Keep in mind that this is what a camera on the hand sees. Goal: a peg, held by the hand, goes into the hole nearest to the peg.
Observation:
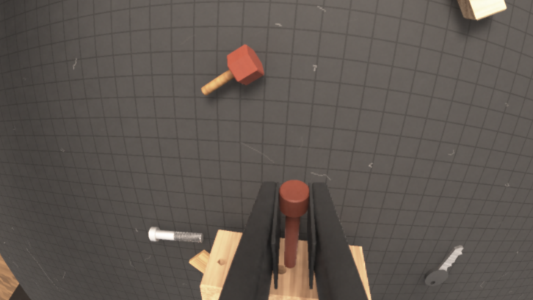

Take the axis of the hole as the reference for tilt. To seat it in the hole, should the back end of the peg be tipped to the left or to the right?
right
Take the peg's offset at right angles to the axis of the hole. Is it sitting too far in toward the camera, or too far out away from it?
Too far out away from it
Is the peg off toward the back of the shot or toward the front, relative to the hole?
Toward the back
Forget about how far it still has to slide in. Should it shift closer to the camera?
Yes
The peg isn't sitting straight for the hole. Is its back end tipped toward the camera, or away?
Toward
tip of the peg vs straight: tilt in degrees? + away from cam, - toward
+13°
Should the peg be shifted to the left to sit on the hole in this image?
Yes
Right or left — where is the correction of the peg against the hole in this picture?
Left
